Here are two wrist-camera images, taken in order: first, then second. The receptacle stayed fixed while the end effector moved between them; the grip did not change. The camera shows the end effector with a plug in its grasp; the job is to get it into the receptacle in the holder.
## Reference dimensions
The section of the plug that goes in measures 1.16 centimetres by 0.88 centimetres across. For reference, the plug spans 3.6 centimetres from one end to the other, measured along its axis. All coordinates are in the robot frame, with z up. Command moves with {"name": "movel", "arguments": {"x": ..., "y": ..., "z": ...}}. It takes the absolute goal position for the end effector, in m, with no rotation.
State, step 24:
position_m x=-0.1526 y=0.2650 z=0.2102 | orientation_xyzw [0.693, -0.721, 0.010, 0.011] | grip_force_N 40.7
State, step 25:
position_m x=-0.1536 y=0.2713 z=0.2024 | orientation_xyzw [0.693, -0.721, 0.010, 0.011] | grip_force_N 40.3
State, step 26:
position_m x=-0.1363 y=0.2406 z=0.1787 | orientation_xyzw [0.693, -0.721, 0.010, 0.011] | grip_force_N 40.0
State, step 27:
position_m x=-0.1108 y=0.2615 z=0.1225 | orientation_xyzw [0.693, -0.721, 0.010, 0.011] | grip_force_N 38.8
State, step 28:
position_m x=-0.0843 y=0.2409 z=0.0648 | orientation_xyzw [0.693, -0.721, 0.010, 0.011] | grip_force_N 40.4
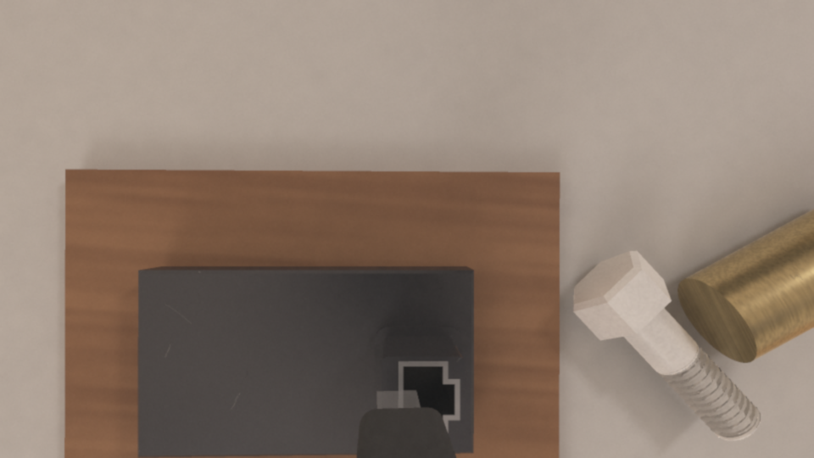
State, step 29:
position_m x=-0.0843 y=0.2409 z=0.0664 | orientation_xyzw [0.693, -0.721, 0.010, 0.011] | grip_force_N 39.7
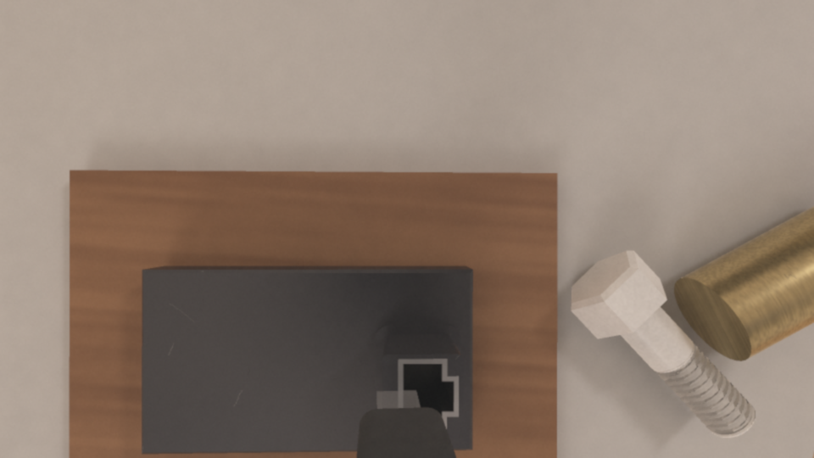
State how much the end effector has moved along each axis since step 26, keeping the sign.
x=0.0520 y=0.0003 z=-0.1123
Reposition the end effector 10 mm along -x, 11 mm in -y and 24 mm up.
{"name": "movel", "arguments": {"x": -0.0943, "y": 0.2299, "z": 0.0904}}
